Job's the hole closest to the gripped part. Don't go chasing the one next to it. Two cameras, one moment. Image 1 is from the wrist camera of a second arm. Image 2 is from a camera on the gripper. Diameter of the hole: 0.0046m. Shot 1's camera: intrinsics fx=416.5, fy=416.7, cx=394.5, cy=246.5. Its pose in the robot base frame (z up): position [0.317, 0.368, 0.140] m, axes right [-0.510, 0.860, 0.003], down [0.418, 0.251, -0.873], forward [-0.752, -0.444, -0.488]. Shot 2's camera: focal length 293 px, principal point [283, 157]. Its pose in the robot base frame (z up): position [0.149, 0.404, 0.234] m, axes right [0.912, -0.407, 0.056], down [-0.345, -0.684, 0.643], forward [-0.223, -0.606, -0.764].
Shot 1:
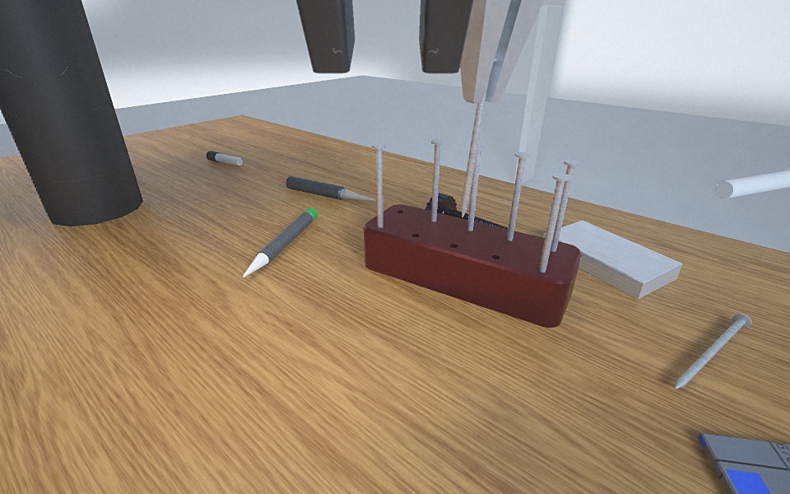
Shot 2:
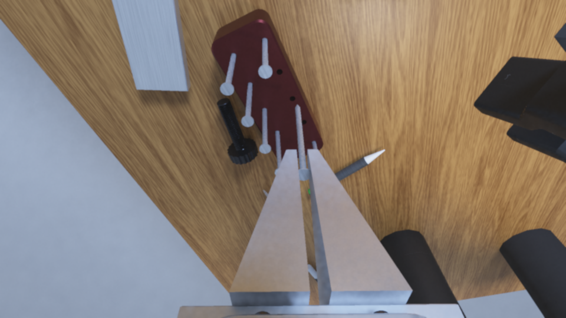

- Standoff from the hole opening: 21.3 mm
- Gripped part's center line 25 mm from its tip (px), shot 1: [469, 172]
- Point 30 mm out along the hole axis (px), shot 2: [295, 118]
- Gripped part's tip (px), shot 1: [462, 217]
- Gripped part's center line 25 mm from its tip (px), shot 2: [298, 122]
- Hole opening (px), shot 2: [292, 98]
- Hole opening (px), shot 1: [453, 245]
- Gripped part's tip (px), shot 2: [297, 104]
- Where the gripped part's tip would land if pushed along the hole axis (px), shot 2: [294, 91]

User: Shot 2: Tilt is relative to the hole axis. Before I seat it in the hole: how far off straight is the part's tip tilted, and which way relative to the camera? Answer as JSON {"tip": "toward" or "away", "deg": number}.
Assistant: {"tip": "away", "deg": 3}
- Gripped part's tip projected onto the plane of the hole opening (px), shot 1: [459, 251]
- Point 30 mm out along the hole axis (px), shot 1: [457, 197]

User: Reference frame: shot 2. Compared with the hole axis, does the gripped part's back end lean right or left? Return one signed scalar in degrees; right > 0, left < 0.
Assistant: -2

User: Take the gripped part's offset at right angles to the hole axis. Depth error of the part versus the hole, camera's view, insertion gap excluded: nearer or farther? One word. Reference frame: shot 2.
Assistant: nearer

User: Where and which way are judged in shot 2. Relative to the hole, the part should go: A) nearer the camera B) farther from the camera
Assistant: B

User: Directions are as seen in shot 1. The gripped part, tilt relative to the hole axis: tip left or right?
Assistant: Left
